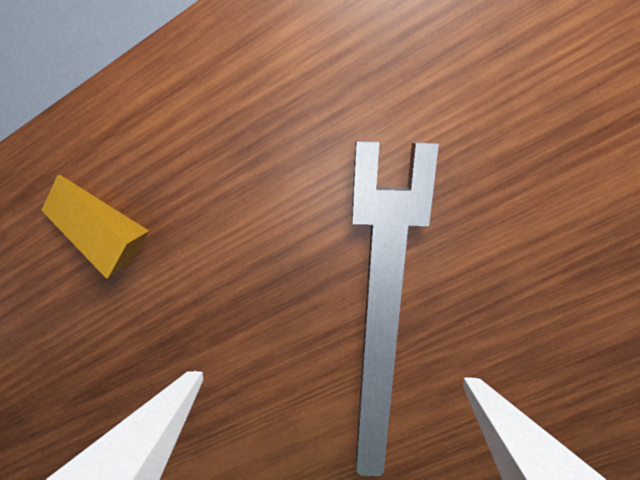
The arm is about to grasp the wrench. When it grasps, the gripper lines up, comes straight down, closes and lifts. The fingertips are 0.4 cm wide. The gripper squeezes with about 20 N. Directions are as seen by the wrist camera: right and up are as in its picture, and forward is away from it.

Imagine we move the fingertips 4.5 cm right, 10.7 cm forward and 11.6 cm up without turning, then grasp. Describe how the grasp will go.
It swings in the fingers, since they grip too far from its center of mass.

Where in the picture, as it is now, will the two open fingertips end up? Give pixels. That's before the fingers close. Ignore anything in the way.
[316, 152] and [466, 152]
